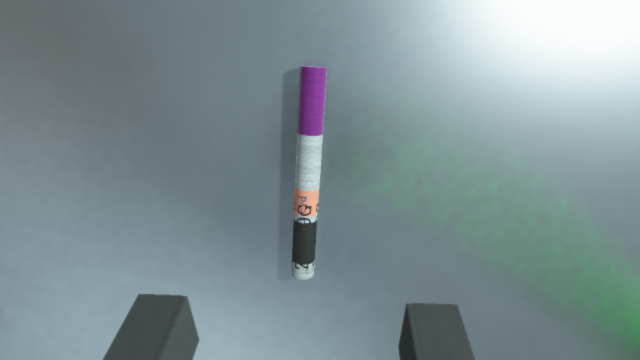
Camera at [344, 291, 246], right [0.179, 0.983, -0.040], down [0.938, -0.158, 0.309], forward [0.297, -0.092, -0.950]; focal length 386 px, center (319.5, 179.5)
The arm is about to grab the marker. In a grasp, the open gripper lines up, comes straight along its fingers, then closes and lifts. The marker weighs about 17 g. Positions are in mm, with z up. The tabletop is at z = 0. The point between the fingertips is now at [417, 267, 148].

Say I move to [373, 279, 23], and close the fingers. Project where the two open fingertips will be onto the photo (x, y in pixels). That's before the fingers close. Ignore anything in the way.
[267, 110] and [377, 112]

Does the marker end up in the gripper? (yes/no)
no

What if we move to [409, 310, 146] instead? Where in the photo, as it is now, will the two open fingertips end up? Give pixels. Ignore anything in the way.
[327, 270] and [546, 277]

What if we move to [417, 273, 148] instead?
[211, 315] and [420, 323]

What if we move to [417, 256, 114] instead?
[197, 265] and [358, 270]

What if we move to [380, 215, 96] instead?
[94, 177] and [243, 180]

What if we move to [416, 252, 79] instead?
[214, 225] and [346, 229]

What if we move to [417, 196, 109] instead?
[64, 278] and [213, 283]

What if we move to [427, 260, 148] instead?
[181, 346] and [383, 354]
